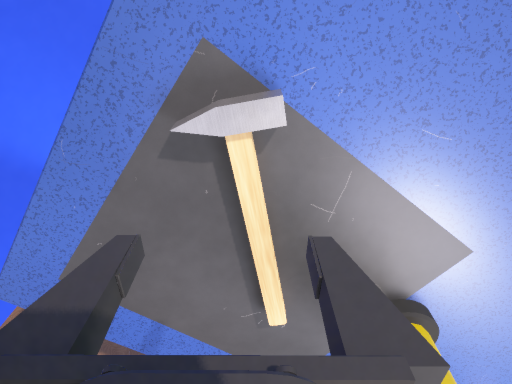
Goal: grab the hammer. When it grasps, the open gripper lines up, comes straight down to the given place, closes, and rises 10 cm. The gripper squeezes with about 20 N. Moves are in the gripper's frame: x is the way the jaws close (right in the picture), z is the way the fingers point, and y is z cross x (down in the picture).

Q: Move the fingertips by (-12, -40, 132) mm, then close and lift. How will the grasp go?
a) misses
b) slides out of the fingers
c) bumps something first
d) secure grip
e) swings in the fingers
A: a
